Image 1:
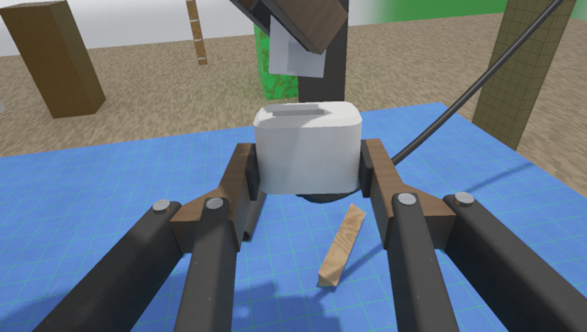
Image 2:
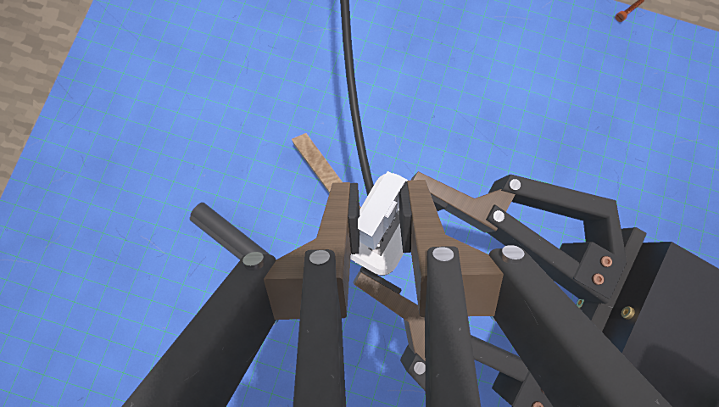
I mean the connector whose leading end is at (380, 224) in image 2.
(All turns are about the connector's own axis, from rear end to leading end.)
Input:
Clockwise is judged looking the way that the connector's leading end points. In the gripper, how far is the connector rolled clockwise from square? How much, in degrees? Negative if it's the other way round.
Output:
32
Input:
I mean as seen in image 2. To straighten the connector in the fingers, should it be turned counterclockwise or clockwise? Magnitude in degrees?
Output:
Counterclockwise, 32°
